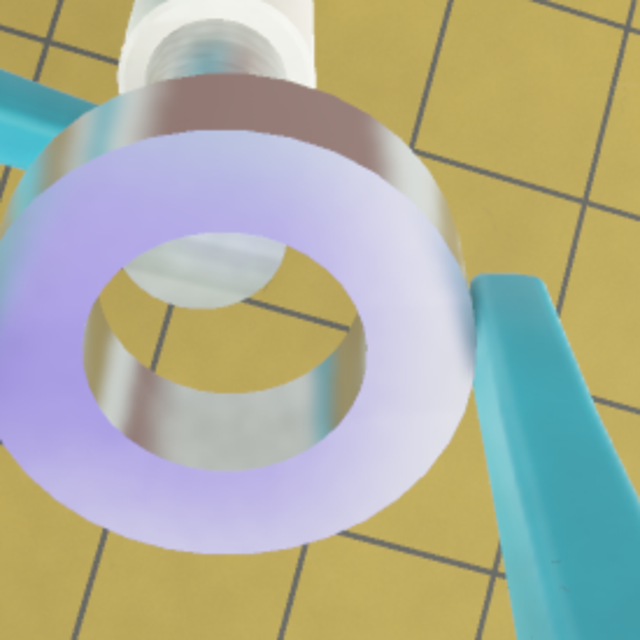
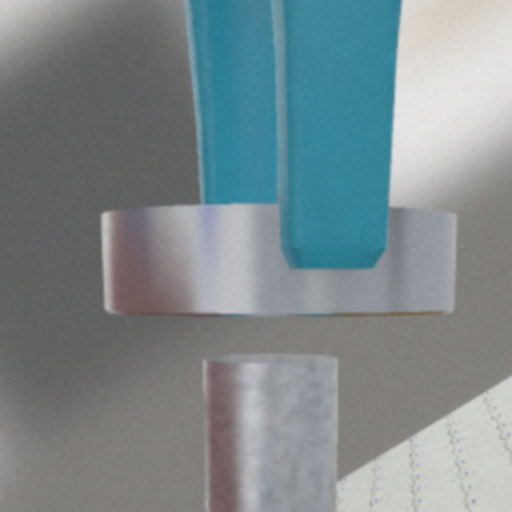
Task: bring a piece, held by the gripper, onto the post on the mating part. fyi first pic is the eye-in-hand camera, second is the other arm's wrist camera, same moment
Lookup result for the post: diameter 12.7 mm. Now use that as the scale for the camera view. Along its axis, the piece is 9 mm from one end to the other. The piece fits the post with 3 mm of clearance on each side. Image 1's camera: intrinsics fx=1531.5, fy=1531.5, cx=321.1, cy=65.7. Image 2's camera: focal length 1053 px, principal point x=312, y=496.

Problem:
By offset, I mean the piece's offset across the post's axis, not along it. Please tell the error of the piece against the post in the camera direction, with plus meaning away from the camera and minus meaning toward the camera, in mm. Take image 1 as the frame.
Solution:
+1 mm
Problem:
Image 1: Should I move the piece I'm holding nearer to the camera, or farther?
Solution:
I should move it nearer.
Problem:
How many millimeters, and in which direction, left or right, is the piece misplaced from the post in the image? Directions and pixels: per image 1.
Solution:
2 mm, right
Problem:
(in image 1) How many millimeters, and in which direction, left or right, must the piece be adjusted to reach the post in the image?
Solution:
2 mm, left
